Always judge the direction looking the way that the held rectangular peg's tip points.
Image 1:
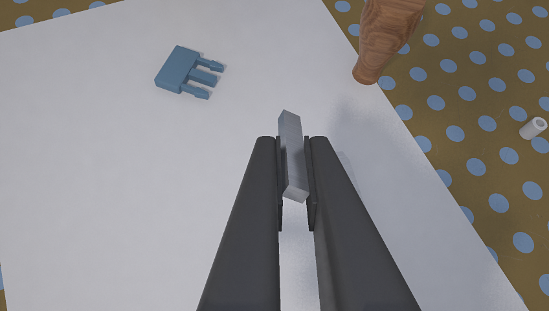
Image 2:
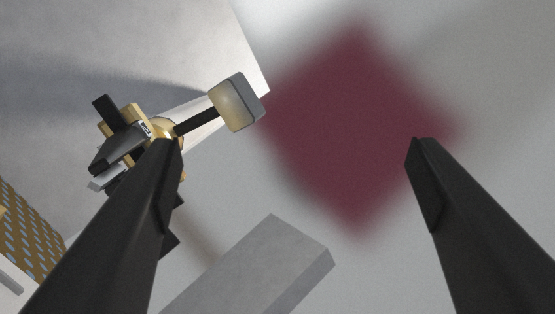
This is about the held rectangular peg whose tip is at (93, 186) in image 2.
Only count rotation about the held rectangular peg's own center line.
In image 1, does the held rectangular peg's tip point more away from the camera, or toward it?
Away

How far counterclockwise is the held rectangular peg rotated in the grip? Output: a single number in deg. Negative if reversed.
-26
